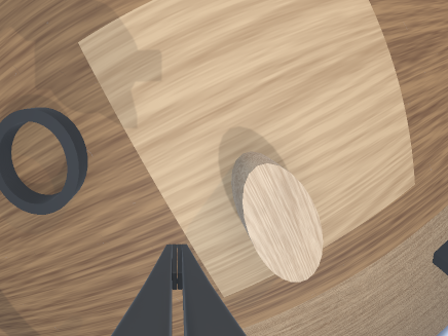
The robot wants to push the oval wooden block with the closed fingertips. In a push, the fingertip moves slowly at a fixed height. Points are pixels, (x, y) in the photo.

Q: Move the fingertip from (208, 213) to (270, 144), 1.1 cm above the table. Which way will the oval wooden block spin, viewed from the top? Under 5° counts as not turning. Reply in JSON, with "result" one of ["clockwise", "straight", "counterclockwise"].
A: {"result": "clockwise"}
